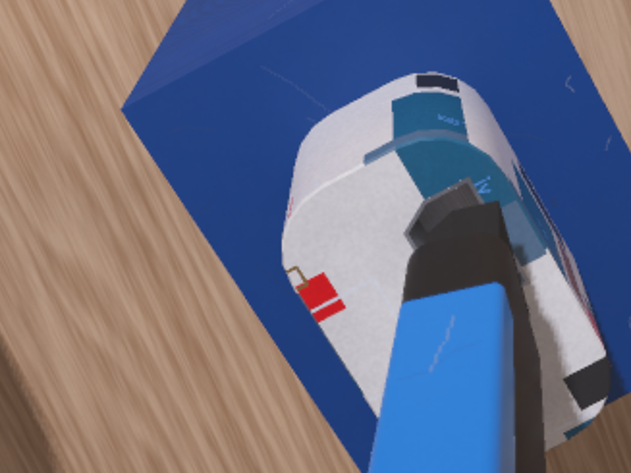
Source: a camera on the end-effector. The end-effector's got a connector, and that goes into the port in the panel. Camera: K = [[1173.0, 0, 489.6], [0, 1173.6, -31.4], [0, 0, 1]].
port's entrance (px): (462, 250)
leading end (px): (476, 265)
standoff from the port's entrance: 13 mm
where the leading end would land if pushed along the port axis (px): (469, 223)
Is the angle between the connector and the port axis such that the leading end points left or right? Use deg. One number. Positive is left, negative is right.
-6
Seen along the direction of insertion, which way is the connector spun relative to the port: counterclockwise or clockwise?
It's spun clockwise.
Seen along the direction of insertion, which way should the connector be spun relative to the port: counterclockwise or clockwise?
It should be spun counterclockwise.
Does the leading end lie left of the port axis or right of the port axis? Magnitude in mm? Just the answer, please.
right, 2 mm
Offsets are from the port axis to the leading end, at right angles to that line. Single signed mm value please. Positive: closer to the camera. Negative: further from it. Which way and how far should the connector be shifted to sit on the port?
-4
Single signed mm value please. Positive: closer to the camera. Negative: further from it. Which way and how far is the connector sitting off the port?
4
